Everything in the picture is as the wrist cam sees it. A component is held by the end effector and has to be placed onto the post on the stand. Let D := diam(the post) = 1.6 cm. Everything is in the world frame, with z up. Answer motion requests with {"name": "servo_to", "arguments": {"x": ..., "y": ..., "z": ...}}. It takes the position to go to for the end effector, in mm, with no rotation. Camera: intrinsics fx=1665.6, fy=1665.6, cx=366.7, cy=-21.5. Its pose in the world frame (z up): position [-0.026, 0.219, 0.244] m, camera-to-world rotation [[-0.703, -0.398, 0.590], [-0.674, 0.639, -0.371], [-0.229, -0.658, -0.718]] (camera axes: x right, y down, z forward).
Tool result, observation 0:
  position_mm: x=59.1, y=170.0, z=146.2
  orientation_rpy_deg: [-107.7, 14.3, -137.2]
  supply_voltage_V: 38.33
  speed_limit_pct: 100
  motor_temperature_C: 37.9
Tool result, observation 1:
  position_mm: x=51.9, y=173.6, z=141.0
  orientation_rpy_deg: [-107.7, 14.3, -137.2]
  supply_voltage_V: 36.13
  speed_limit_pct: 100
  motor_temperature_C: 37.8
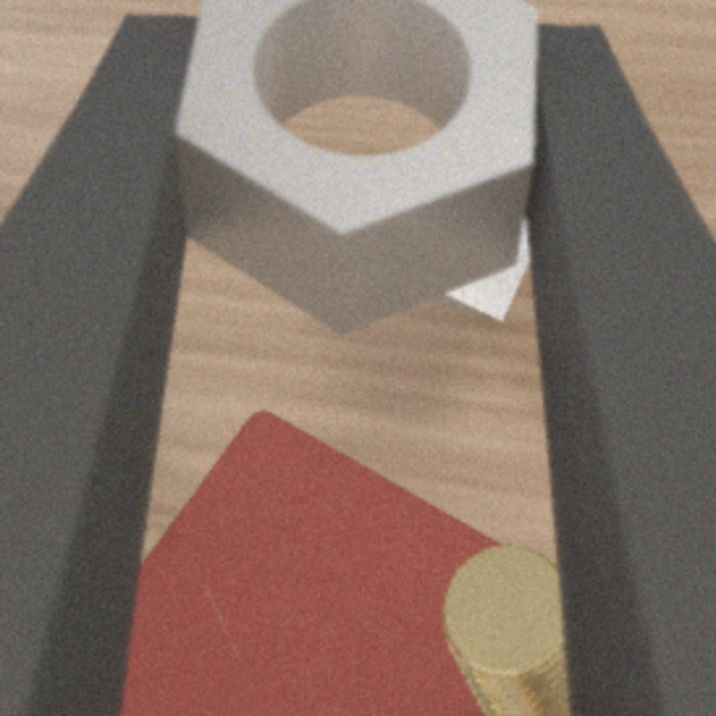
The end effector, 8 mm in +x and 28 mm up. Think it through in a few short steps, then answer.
Now at x=51.9, y=173.6, z=141.0
Move by x=8.0, y=0.0, z=28.0
x: 51.9 + 8.0 = 59.9
y: 173.6 + 0.0 = 173.6
z: 141.0 + 28.0 = 169.0
=> {"name": "servo_to", "arguments": {"x": 59.9, "y": 173.6, "z": 169.0}}
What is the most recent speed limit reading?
100%
